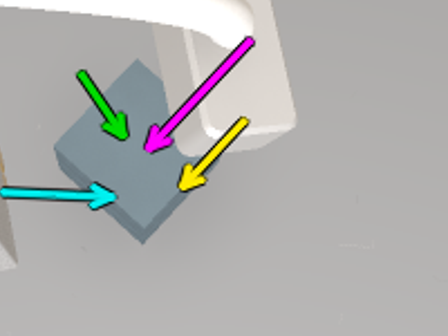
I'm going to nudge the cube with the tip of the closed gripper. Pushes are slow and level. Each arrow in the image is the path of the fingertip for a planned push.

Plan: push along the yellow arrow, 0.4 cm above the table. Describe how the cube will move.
It slides, and turns clockwise by about 40° (seen from above).
